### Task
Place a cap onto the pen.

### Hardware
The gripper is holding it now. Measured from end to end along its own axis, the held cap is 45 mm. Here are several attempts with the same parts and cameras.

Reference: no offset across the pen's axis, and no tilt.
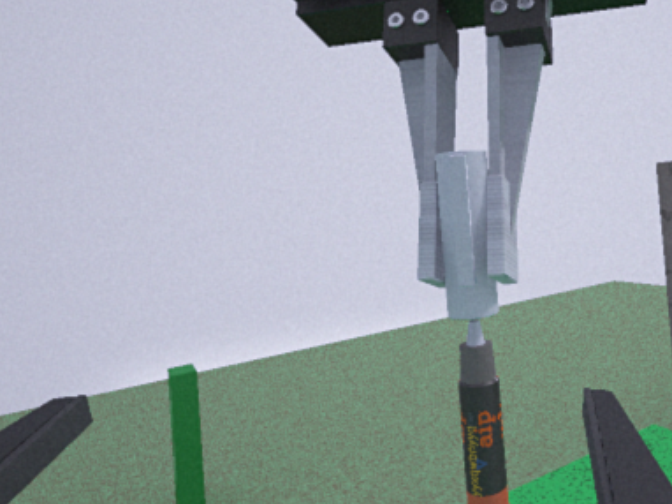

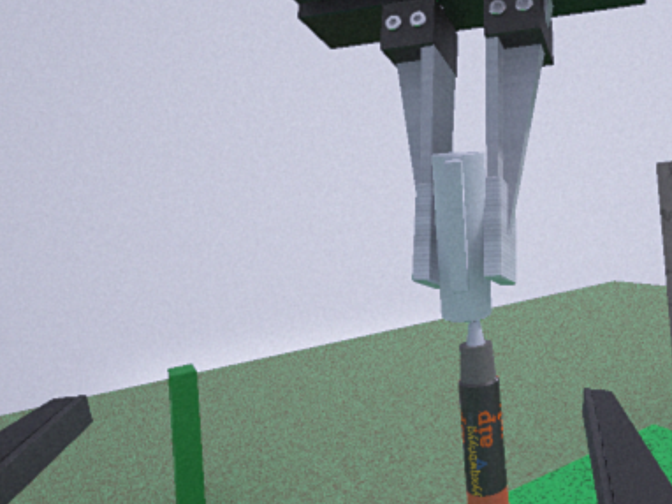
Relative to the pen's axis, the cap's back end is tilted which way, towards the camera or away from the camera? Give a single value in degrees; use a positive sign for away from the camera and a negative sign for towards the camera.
-9

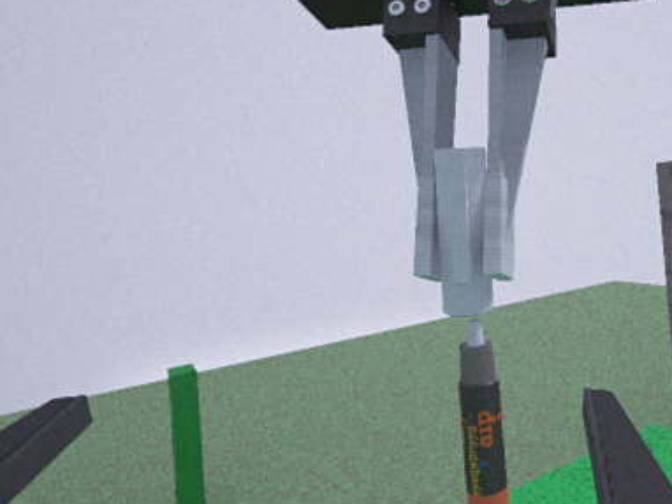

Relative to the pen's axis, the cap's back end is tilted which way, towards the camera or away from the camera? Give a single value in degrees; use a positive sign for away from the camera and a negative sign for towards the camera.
-3

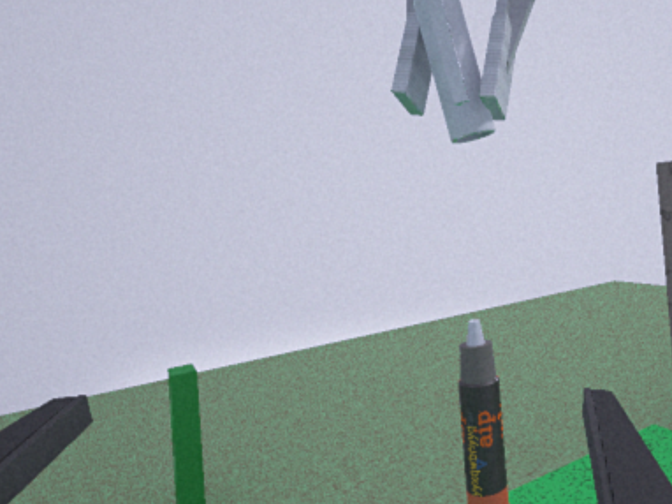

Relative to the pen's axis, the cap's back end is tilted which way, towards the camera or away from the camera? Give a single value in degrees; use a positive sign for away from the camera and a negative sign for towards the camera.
3

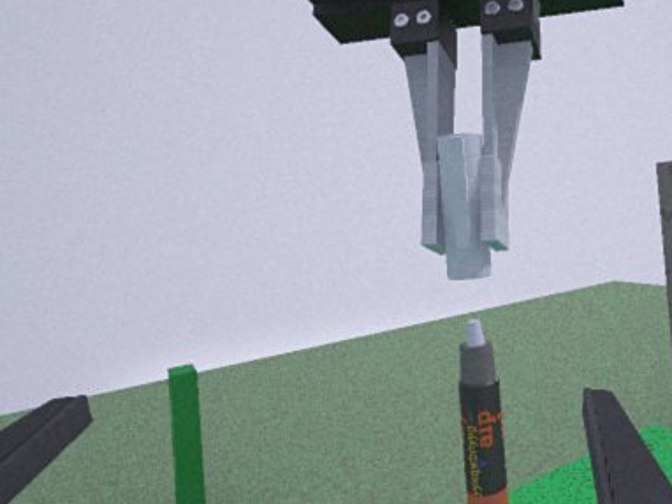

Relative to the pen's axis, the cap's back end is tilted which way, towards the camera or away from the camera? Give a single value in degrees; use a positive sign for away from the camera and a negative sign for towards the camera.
2

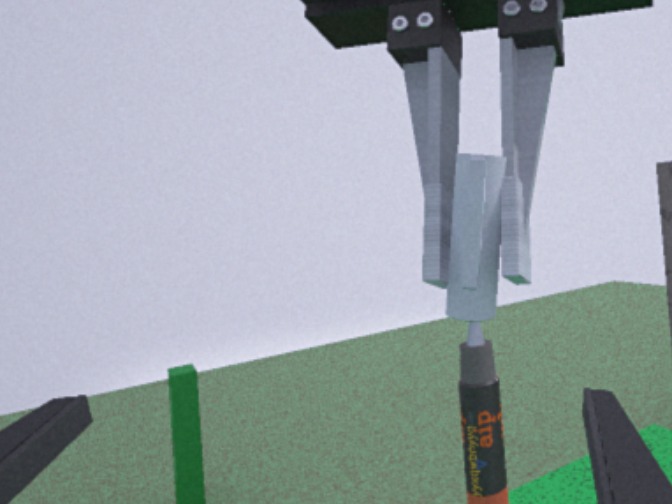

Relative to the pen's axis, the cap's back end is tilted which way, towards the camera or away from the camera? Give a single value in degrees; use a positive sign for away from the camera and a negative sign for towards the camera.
-3
